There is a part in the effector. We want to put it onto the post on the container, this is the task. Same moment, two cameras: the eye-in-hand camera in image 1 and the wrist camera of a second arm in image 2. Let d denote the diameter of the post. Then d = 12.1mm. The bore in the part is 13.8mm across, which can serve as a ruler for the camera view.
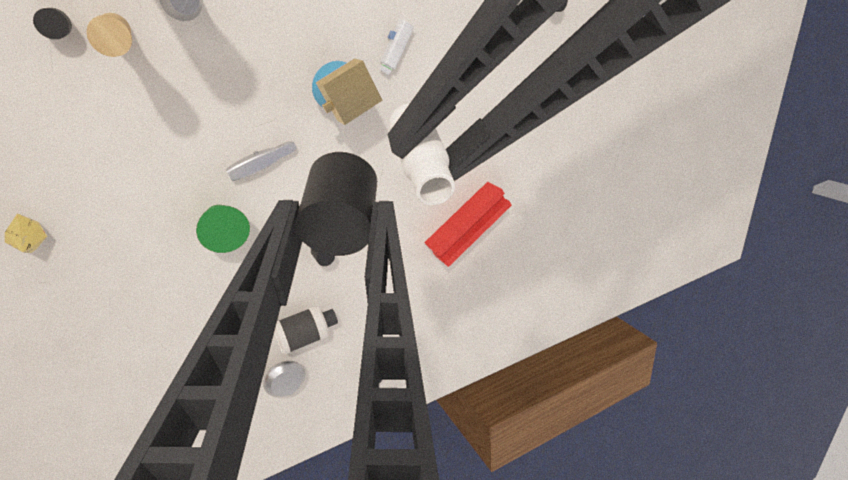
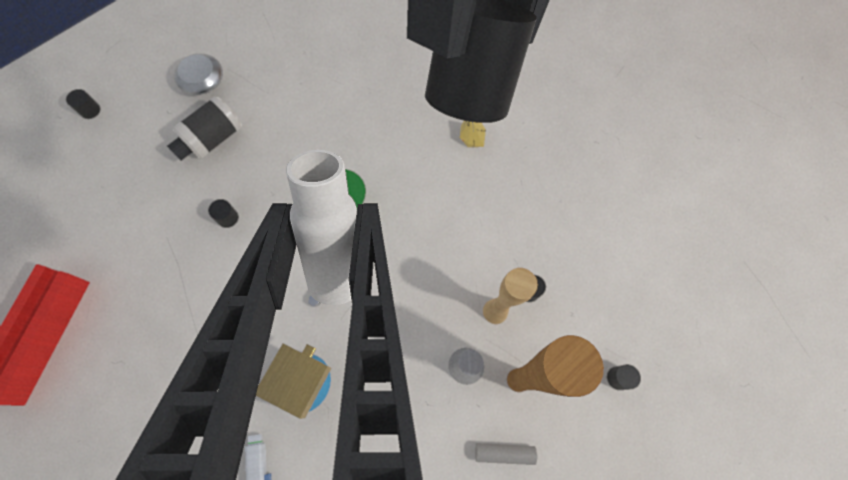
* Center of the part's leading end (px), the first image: x=343, y=179
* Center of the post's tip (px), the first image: x=436, y=190
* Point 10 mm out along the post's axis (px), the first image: x=444, y=211
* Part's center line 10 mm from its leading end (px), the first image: x=338, y=204
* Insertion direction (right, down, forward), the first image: [-0.22, -0.69, 0.69]
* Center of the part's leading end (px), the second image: x=466, y=104
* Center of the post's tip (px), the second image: x=315, y=166
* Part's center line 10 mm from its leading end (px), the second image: x=478, y=55
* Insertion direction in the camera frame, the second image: [-0.02, 0.68, 0.74]
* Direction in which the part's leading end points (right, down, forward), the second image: [-0.18, 0.78, 0.61]
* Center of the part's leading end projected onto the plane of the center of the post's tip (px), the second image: x=462, y=146
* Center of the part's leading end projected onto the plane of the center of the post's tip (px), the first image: x=339, y=155

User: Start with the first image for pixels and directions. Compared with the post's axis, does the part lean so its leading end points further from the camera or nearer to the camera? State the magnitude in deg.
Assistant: Further, 2 degrees

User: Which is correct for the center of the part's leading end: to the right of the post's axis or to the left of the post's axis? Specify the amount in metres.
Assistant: Left, 0.0237 m

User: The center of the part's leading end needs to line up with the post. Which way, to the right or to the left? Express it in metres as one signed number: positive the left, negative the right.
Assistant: -0.0237

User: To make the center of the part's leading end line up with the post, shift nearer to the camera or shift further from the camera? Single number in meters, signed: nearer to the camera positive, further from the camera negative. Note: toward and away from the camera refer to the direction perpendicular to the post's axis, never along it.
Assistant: -0.0215

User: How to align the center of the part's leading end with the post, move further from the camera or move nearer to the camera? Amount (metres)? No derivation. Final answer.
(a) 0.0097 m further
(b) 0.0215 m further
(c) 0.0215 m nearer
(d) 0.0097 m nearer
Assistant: b

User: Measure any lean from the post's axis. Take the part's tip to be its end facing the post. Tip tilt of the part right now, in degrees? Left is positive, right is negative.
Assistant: -13°

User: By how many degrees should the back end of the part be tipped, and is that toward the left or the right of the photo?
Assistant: 13°, toward the right.
